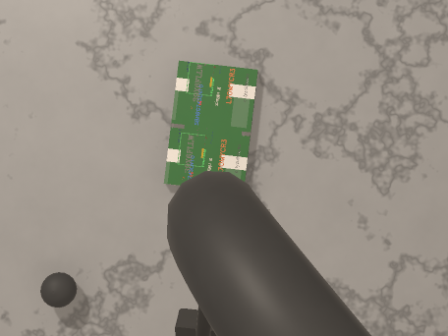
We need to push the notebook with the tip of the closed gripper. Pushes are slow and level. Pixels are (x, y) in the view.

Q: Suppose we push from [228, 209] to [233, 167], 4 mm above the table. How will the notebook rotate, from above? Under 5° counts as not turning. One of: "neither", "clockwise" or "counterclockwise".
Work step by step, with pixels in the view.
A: In the view, it goes mostly up.
The center of mass is at [211, 126].
The push's line passes right of the center of mass.
Pushing up, right of the center of mass, turns it counterclockwise.
Answer: counterclockwise
